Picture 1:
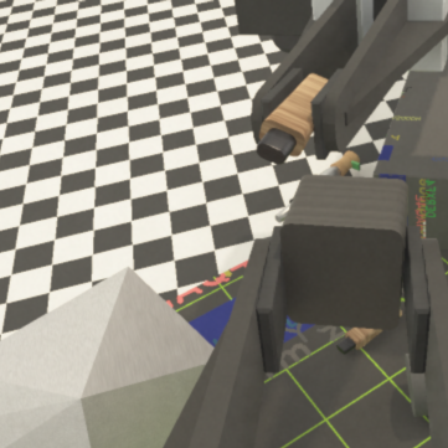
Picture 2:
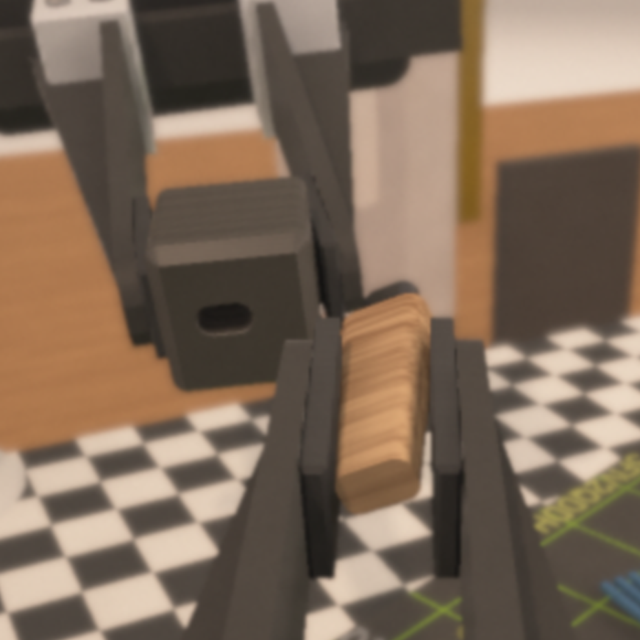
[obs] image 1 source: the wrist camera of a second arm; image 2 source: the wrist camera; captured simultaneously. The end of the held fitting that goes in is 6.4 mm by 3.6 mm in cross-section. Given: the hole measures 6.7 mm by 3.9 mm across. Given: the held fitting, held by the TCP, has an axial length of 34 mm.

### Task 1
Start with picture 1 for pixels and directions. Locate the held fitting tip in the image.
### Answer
[270, 154]
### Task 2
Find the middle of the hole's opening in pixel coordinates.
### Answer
[363, 218]
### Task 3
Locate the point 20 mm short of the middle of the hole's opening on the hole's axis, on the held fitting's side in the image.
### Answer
[374, 169]
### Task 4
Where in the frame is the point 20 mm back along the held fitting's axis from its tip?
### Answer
[301, 111]
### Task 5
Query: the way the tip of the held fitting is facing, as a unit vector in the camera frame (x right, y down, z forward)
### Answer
[-0.24, 0.63, -0.74]
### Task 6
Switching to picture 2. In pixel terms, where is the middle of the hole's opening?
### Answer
[224, 319]
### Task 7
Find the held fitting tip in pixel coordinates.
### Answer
[392, 298]
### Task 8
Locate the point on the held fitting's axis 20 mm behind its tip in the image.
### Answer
[384, 395]
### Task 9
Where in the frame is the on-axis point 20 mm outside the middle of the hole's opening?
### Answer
[219, 415]
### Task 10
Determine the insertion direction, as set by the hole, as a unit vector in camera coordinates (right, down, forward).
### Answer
[-0.12, -0.60, 0.79]
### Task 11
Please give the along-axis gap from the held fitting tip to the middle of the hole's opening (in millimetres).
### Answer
11.1
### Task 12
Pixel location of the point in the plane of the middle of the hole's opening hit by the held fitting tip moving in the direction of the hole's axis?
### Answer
[383, 252]
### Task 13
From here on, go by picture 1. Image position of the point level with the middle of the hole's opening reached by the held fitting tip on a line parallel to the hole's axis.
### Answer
[256, 180]
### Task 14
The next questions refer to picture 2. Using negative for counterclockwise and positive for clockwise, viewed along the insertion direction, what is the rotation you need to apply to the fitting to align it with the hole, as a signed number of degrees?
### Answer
+19°
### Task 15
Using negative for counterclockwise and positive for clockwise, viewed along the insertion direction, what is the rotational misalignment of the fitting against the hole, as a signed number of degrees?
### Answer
-19°
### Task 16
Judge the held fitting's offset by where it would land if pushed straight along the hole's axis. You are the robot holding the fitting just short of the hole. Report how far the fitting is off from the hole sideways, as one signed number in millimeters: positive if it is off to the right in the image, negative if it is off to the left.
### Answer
+19.2 mm
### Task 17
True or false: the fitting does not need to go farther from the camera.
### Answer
False
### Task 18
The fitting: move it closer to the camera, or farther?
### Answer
Farther
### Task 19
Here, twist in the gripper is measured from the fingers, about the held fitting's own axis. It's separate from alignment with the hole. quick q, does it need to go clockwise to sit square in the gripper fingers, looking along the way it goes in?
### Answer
yes
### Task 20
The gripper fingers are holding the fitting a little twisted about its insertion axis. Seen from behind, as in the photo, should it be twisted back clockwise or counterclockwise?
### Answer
Clockwise
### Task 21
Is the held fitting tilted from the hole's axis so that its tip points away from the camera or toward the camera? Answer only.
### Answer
away
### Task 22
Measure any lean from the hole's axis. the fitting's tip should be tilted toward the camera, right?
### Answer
yes
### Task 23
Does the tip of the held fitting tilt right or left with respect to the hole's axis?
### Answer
right
